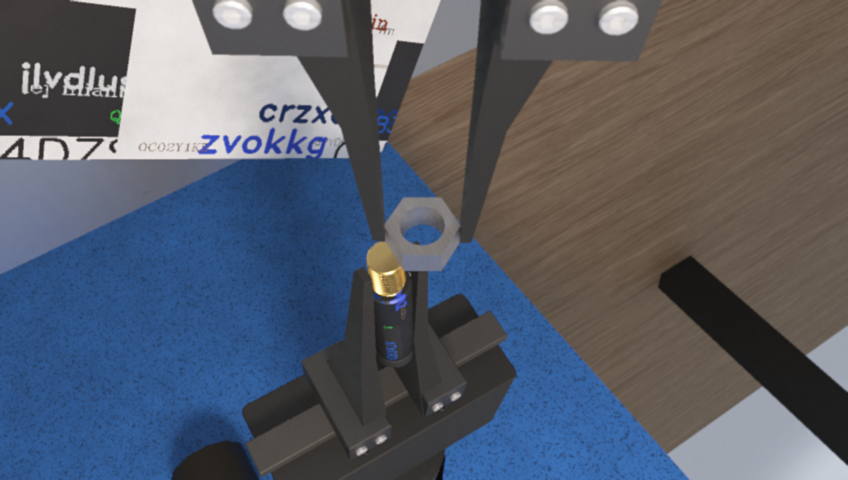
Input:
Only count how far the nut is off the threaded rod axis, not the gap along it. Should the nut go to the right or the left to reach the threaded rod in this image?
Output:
The left

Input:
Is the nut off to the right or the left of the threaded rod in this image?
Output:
The right
